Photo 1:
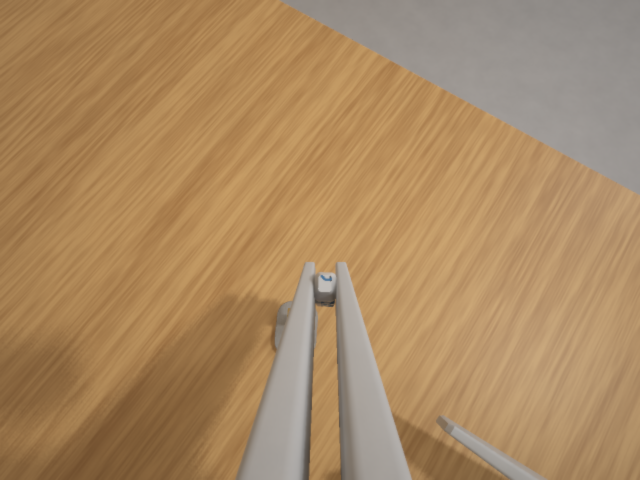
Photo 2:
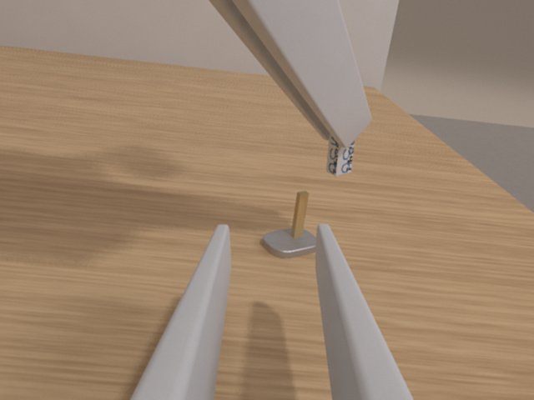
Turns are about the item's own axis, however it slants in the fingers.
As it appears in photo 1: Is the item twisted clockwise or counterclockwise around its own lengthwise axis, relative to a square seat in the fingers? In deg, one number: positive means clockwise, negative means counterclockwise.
2
